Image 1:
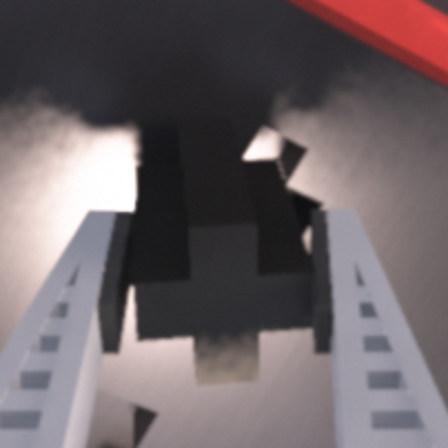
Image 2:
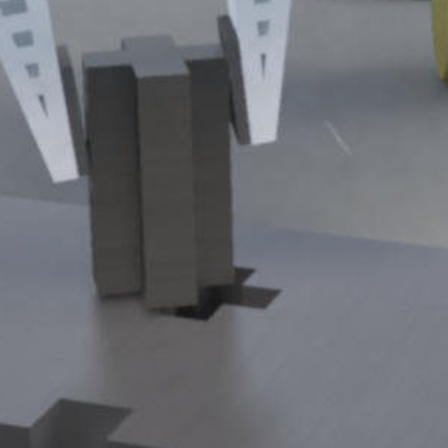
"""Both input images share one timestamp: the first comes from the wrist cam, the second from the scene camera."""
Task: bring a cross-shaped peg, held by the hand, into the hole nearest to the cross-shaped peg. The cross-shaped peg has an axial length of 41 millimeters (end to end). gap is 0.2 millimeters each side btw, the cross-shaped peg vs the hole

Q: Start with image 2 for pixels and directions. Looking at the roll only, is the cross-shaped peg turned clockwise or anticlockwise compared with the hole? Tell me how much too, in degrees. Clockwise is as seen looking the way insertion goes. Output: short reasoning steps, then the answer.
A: Across its tip, its midline runs from (95, 285) to (230, 274)
Matched to the hole, that would run from (101, 271) to (226, 288)
So it's rolled about 31° anticlockwise
Final answer: Anticlockwise, 31°

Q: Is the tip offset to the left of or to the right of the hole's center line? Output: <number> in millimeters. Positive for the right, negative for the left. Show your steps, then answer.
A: Tip at (163, 279), hole at (208, 291)
Gap along the axis ≈ 1.6 mm
Pushed straight in, it lands at (163, 288)
Its miss has a component of 45.1 px to the left
Scale that way ≈ 5.64 px/mm
Offset = 45.1 / 5.64 = 8.0 mm
Final answer: -8.0

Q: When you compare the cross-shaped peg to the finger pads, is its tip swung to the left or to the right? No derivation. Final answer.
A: Left

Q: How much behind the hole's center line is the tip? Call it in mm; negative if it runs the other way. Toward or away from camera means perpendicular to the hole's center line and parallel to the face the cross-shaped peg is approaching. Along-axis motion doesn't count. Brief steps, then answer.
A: Image 2: tip at (163, 279), hole at (208, 291)
Image 1: tip at (207, 184), hole at (251, 195)
Let g be the gap along the axis, d the offset away from image 2's camera, and s the offset to the right in image 2
s ≈ -8.0 mm
In image 2 it looks 2.3 mm out along the axis: 0.92 g + 0.39 d = 2.3
In image 1 it looks -3.6 mm out along the axis: 0.42 g - 0.86 d + 0.29 s = -3.6
Solving: g = 1.5 mm, d = 2.2 mm
Final answer: 2.2
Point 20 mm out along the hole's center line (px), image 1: (263, 247)
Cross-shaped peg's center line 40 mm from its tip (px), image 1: (224, 301)
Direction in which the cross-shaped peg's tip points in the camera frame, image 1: [-0.12, -0.37, 0.92]
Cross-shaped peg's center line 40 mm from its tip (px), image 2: (154, 63)
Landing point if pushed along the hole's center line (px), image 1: (206, 181)
